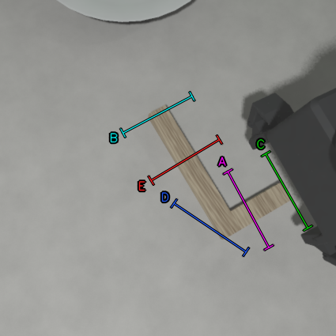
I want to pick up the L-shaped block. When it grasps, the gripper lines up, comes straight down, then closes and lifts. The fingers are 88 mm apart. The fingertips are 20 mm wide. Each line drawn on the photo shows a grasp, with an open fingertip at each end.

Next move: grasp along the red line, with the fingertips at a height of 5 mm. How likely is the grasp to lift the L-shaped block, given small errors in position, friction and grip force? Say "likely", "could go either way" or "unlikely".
likely
